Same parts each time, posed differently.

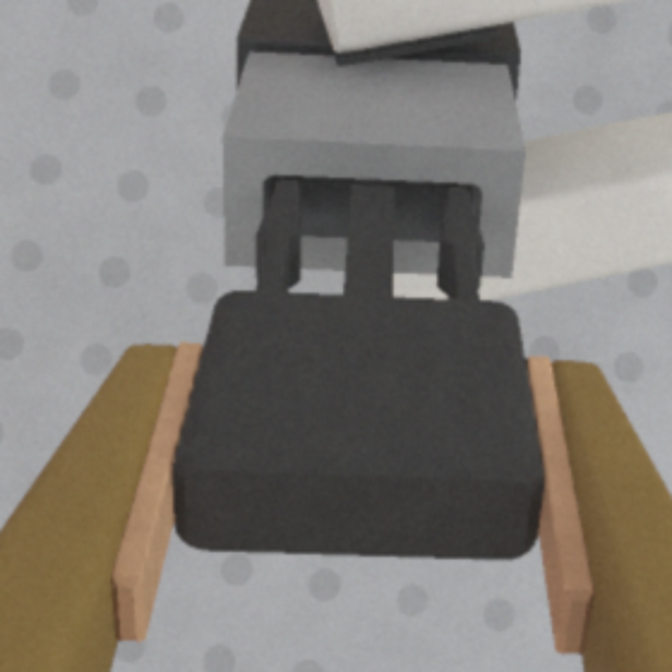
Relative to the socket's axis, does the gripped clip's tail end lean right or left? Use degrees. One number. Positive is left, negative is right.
0.0
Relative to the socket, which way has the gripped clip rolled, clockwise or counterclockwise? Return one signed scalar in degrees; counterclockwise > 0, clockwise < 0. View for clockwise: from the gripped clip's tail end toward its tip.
0.0
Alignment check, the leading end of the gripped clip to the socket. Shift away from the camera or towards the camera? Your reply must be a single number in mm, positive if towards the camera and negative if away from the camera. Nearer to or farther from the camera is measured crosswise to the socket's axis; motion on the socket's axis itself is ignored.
0.0
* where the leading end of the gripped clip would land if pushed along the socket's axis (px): (372,209)
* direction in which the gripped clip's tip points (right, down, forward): [-0.02, -0.45, 0.89]

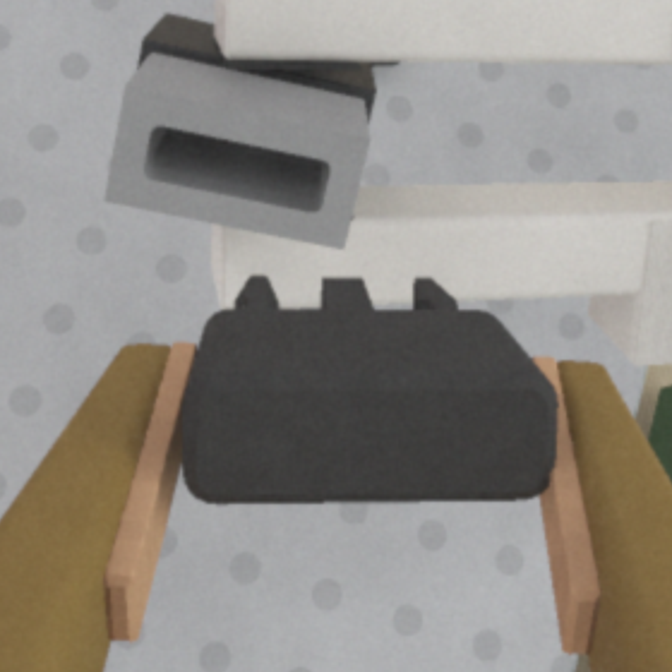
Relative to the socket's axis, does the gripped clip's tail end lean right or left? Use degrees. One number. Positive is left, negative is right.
-1.0
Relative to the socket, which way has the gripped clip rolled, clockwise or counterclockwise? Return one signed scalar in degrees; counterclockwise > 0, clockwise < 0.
10.8
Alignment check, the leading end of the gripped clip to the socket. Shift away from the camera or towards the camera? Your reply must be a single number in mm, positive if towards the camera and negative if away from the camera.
6.0
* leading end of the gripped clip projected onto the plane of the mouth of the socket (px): (337,226)
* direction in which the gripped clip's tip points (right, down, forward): [-0.12, -0.11, 0.99]
